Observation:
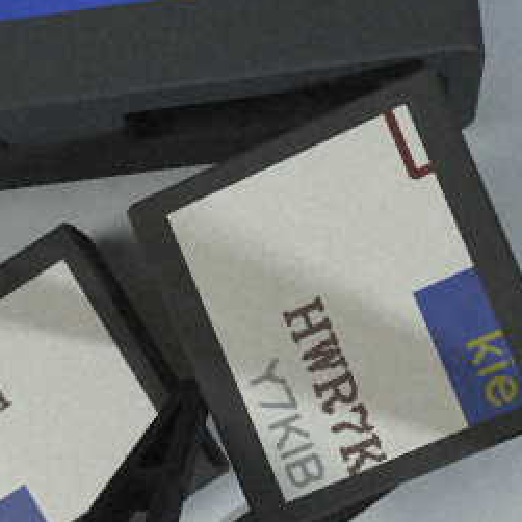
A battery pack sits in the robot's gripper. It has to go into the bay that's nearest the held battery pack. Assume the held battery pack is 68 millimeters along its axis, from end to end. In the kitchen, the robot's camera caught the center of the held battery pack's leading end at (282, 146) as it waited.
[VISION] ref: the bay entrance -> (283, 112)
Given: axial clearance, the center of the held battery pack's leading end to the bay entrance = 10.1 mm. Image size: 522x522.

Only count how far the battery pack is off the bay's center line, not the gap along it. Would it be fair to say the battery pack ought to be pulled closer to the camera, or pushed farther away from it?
pushed
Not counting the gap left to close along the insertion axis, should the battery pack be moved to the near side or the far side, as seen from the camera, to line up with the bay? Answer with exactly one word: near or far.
far
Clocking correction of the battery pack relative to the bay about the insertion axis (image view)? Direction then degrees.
CW 5 deg
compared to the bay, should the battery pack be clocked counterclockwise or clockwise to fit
clockwise
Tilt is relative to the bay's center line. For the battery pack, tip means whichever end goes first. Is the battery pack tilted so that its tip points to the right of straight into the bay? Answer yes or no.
no
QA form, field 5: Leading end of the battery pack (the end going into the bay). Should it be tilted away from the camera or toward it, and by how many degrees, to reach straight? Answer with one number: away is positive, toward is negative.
2°
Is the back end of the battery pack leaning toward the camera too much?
No
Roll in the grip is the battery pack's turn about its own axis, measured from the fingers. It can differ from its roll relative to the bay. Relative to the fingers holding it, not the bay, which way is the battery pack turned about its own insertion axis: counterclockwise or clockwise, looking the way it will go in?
Counterclockwise
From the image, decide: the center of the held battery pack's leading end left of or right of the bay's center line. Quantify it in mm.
Left, 1 mm
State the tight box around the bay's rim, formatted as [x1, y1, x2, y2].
[114, 74, 443, 146]
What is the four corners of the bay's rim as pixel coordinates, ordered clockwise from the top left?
(114, 117), (443, 74), (441, 107), (139, 146)
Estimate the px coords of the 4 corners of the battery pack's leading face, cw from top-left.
(127, 206), (428, 64), (432, 88), (152, 219)
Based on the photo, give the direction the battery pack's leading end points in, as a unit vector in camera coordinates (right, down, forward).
[-0.39, -0.92, 0.02]
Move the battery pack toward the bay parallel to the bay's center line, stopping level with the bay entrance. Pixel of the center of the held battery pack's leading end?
(276, 96)
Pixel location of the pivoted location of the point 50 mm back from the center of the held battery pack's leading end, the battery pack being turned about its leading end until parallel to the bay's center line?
(308, 403)
